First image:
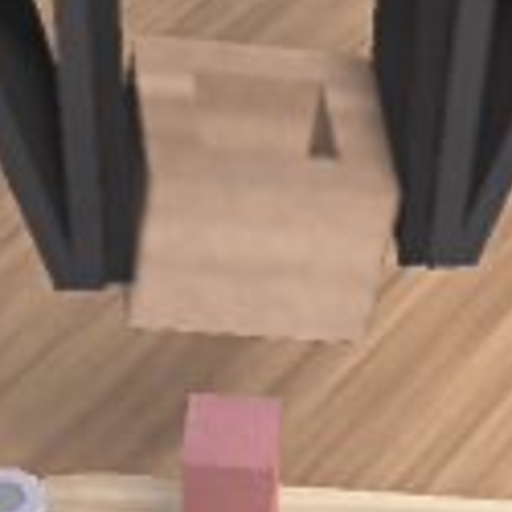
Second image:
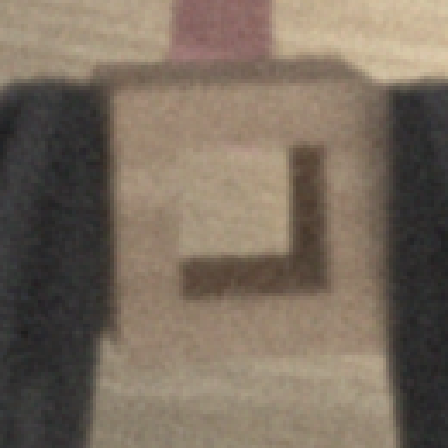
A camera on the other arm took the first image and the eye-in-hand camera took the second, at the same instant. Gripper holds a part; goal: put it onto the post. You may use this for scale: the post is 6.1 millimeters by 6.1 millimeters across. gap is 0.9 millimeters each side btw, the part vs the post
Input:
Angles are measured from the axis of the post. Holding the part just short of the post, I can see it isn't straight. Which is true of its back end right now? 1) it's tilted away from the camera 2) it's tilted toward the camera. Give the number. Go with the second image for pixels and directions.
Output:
2

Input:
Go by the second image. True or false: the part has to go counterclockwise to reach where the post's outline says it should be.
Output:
False.

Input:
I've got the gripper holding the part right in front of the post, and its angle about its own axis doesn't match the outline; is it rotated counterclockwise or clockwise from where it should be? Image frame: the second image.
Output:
It's rotated 10° counterclockwise from where it should be.

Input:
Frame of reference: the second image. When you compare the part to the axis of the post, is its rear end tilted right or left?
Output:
right

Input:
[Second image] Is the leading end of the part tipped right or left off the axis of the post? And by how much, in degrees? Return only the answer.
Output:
left, 10°
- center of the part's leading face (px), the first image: (235, 265)
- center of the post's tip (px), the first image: (231, 430)
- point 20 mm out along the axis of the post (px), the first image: (230, 208)
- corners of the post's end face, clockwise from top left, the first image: (189, 392), (280, 398), (273, 469), (181, 463)
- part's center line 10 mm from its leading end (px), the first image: (262, 122)
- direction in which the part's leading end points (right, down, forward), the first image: [-0.17, 0.65, 0.74]
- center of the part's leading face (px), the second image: (219, 186)
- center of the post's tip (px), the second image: (217, 100)
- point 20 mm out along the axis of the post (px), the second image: (214, 214)
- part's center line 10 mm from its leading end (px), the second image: (251, 220)
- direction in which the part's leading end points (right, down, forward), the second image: [-0.14, -0.06, 0.99]
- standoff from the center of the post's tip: 15.4 mm
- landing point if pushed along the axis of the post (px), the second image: (221, 101)
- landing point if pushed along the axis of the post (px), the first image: (235, 431)
